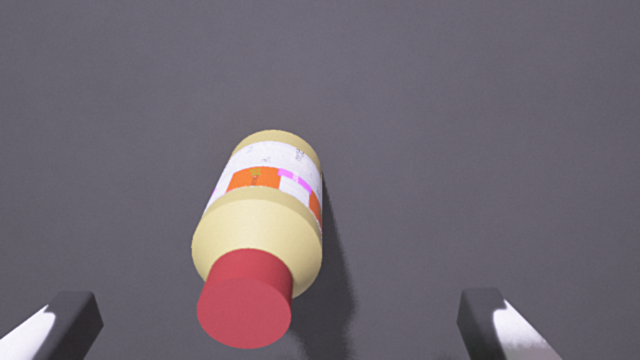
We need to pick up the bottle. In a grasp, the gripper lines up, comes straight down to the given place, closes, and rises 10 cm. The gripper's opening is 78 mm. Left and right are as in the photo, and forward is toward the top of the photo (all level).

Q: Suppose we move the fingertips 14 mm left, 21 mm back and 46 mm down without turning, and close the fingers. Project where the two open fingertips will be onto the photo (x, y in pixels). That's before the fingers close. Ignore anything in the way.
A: (137, 256) and (369, 254)

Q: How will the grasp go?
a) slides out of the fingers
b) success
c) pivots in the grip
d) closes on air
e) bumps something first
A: b
